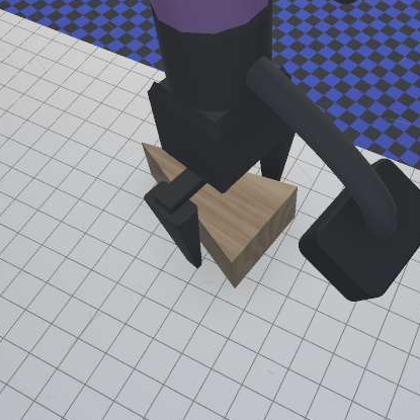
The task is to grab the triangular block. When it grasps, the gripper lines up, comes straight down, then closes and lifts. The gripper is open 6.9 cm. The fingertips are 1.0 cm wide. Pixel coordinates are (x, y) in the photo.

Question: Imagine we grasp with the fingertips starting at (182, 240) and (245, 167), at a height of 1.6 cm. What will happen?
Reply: It's held firmly, and lifts cleanly.
